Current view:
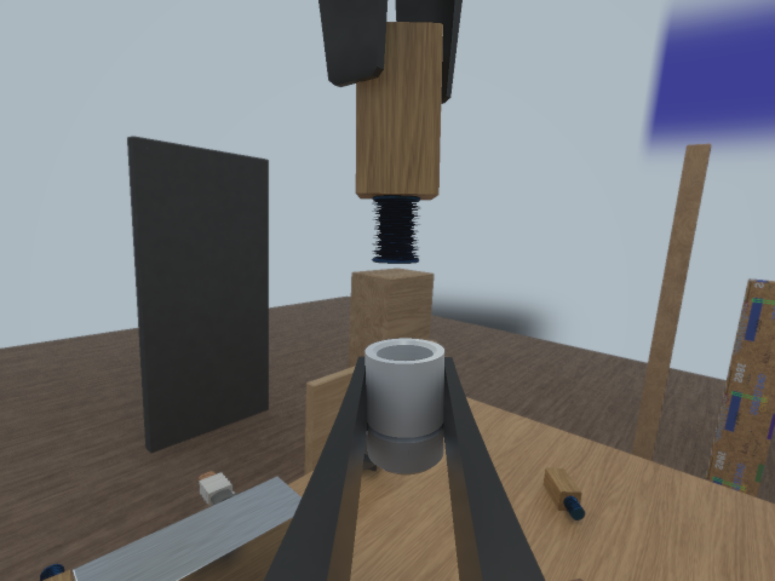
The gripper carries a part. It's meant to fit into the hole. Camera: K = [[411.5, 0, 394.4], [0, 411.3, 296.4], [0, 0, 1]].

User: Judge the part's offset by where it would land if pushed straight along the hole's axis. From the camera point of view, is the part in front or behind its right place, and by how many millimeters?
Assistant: Behind, 17 mm

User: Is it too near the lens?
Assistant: No

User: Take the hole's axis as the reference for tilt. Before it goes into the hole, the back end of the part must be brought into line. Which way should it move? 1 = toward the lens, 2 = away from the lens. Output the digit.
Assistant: 1
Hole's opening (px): (404, 349)
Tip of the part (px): (395, 262)
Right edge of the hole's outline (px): (433, 349)
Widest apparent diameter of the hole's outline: 57 px
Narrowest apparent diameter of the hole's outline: 18 px
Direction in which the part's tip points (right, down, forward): [-0.01, 0.99, 0.16]
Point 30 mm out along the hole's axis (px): (403, 247)
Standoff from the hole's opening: 24 mm
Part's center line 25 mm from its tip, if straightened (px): (394, 182)
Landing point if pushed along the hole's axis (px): (396, 333)
